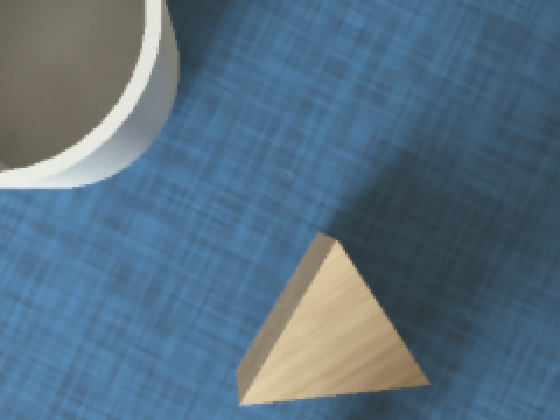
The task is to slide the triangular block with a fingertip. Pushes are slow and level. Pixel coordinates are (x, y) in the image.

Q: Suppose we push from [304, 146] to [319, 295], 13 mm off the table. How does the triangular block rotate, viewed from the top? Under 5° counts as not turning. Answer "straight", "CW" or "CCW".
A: CW
